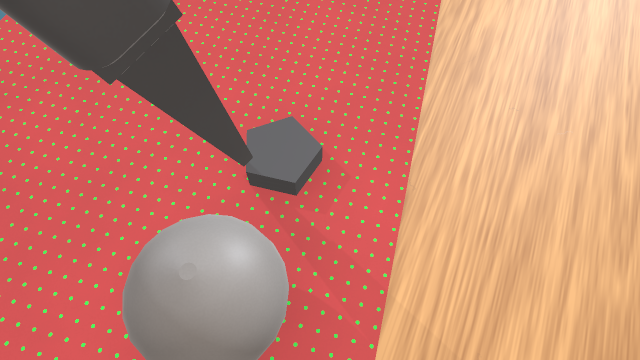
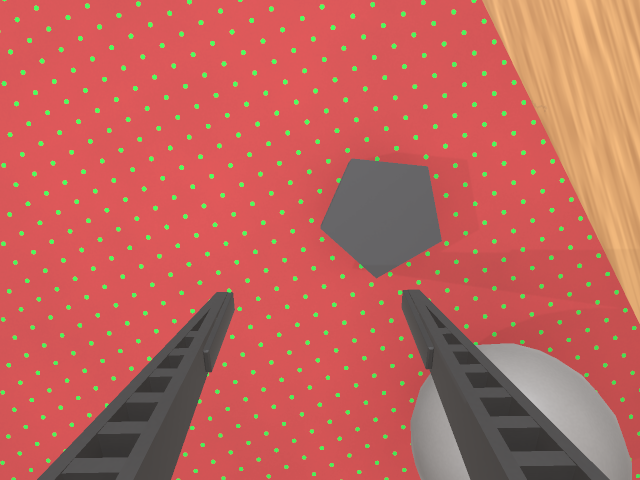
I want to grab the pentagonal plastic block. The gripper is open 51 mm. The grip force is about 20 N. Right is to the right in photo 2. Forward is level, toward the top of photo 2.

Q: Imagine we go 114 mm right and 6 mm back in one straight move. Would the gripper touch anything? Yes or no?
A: No
